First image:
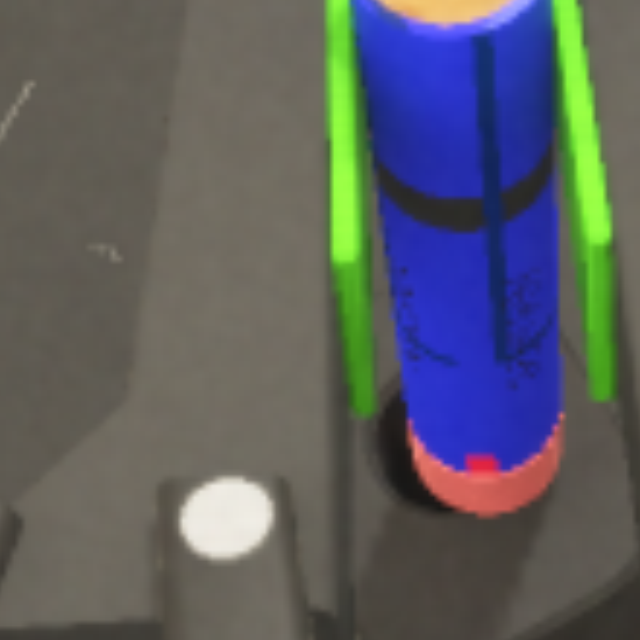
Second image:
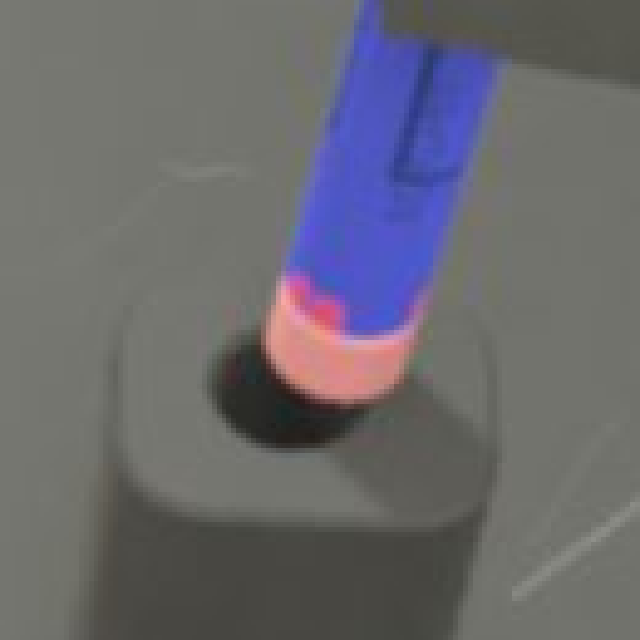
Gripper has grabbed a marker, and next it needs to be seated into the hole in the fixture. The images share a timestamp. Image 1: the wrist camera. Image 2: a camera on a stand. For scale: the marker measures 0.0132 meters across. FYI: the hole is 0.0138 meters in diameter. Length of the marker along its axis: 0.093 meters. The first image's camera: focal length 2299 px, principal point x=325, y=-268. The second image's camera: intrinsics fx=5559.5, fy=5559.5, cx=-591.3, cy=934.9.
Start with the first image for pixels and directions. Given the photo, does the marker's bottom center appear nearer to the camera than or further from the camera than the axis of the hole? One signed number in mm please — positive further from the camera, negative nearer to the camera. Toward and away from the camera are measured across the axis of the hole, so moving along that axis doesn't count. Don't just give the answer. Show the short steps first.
The first image: bottom at x=486, y=445, hole at x=449, y=433
The second image: bottom at x=333, y=355, hole at x=288, y=387
Let g be the gap along the axis, d the offset away from the first image's camera, and s the offset to the right in the first image
s ≈ 2.9 mm
In the first image it looks -2.0 mm out along the axis: 0.45 g + 0.89 d - 0.01 s = -2.0
In the second image it looks 3.7 mm out along the axis: 0.63 g + 0.02 d + 0.77 s = 3.7
Solving: g = 2.4 mm, d = -3.4 mm
=> -3.4

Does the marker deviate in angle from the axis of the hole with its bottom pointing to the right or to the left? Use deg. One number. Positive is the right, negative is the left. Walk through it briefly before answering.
Bottom at x=486, y=445
50 mm back along its center line: x=464, y=157
If it were straight, that would be at x=395, y=141
The difference has a component of 60.2 px to the right
At about 13.84 px/mm, that's 60.2 / 13.84 = 4.3 mm
Its rear end leans asin(4.3 / 50) = 5° that way, so its bottom points to the left
=> -5

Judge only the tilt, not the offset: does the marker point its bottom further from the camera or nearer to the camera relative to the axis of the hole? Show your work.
Bottom at x=486, y=445
50 mm back along its center line: x=464, y=157
If it were straight, that would be at x=395, y=141
The difference has a component of 34.1 px nearer to the camera
At about 11.8 px/mm, that's 34.1 / 11.8 = 2.9 mm
Its rear end leans asin(2.9 / 50) = 3° that way, so its bottom points further from the camera
=> further

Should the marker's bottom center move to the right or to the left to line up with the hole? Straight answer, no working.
left
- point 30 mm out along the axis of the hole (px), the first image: x=395, y=267
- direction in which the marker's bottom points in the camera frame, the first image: [0.09, 0.65, 0.76]
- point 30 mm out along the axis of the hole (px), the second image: x=331, y=180
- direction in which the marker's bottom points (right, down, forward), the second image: [-0.07, 0.60, 0.80]
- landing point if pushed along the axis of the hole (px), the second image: x=330, y=372
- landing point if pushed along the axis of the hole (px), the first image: x=490, y=458
